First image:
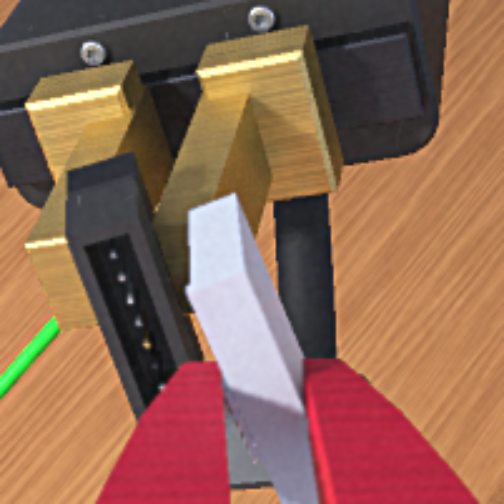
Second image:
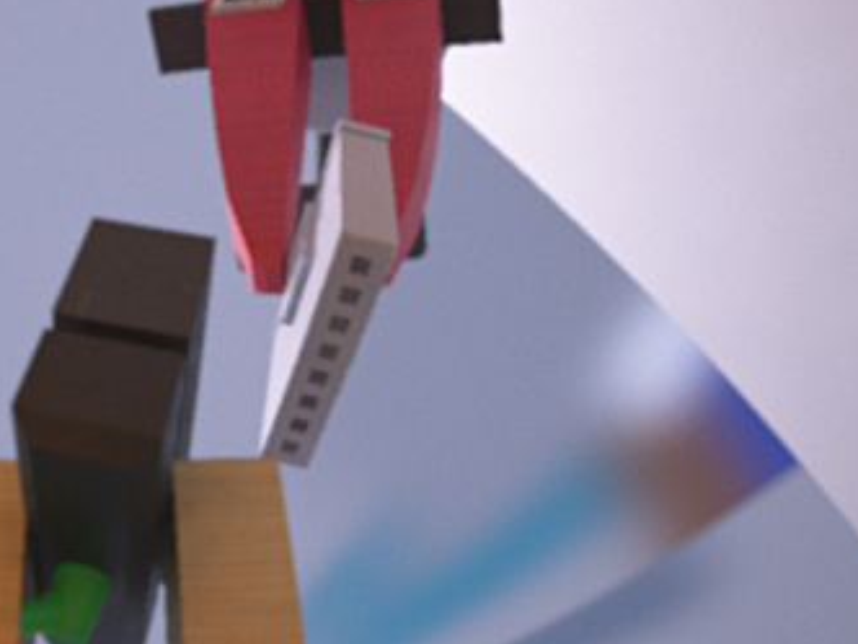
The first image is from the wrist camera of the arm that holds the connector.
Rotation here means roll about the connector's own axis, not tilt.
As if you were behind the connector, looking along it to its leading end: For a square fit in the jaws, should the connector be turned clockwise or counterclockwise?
clockwise
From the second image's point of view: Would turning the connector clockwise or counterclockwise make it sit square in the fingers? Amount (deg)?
counterclockwise, 21 deg
